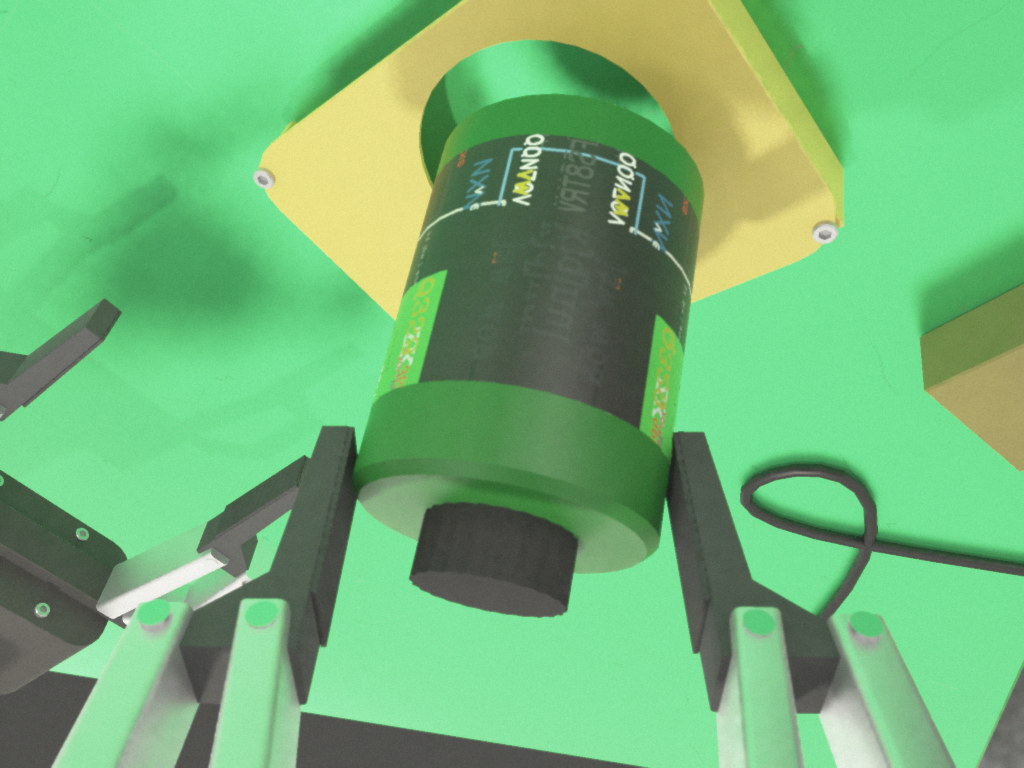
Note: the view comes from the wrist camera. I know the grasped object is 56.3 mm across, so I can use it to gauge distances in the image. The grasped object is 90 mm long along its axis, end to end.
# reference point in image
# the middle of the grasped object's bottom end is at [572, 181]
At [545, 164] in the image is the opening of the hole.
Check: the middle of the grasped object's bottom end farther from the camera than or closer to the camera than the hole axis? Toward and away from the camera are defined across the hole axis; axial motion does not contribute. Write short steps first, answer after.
Leading end at [572, 181], hole at [545, 164]
Gap along the axis ≈ 13.9 mm
Pushed straight in, it lands at [583, 144]
Its miss has a component of 30.8 px closer to the camera
Scale that way ≈ 3.68 px/mm
Offset = 30.8 / 3.68 = 8.4 mm
=> Closer
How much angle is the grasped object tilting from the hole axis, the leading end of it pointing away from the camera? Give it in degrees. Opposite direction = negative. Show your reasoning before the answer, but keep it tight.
Leading end at [572, 181]
50 mm back along its center line: [529, 389]
If it were straight, that would be at [520, 345]
The difference has a component of 46.9 px farther from the camera
At about 3.56 px/mm, that's 46.9 / 3.56 = 13.2 mm
Its rear end leans asin(13.2 / 50) = 15° that way, so its leading end points closer to the camera
=> -15
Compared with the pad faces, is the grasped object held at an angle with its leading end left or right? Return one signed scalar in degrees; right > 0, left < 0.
10
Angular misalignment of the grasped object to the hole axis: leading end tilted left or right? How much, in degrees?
Left, 5°
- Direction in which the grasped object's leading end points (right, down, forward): [0.19, -0.89, 0.42]
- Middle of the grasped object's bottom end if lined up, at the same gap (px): [533, 201]
